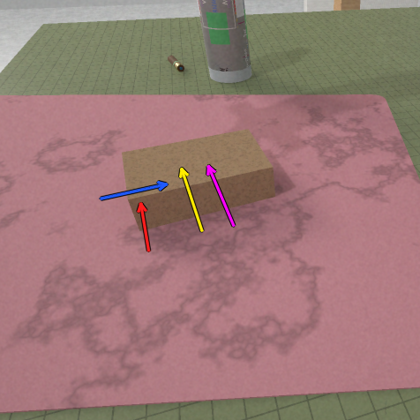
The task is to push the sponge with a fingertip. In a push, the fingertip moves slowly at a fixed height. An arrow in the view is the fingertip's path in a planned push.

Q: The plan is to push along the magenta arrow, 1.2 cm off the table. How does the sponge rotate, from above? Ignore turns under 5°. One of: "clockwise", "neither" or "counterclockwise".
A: counterclockwise

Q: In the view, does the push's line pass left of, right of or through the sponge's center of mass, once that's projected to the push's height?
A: Right of it

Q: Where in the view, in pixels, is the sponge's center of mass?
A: (199, 174)

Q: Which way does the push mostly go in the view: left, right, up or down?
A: up

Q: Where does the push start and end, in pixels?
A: From (233, 225) to (208, 166)
